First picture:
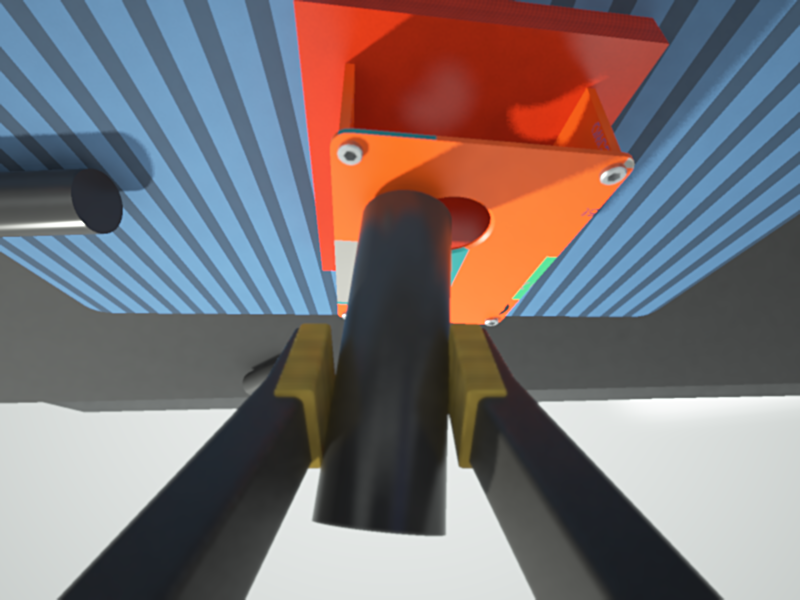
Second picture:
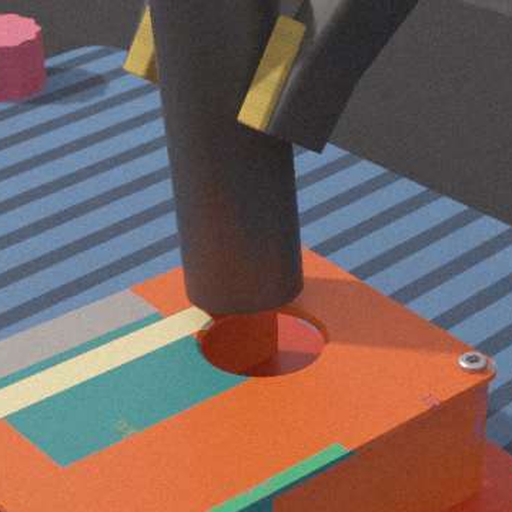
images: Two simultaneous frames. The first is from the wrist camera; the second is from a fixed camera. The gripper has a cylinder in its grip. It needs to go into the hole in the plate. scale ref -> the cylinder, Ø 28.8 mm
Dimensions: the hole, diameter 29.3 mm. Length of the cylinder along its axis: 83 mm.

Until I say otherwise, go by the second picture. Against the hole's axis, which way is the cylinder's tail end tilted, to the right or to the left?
Left

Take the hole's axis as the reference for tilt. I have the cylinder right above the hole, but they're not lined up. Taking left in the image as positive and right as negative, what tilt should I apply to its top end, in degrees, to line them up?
-3°

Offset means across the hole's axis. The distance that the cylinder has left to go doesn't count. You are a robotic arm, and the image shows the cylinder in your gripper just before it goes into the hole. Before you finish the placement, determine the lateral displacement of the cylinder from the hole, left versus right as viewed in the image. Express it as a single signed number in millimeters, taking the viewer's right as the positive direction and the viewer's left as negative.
-4 mm

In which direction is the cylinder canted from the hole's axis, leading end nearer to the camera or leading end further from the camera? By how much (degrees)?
4 degrees nearer

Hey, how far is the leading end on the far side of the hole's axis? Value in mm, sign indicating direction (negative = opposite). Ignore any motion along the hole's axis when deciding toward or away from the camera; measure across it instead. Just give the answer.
17

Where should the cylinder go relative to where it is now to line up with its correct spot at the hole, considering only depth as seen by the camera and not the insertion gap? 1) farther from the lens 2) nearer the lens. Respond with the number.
2

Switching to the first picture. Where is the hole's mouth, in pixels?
(448, 228)

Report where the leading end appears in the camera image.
(406, 222)

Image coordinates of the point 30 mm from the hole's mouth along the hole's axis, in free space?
(455, 305)

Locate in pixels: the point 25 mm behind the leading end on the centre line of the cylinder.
(400, 290)

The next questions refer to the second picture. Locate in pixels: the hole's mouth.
(263, 339)

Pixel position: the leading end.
(245, 286)

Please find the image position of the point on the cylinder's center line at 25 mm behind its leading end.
(235, 192)

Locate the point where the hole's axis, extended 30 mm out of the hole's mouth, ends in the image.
(259, 229)

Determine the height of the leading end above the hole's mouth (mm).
5

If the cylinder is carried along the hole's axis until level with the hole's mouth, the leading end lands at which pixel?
(245, 302)

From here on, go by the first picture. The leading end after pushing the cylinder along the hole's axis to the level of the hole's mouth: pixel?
(406, 211)
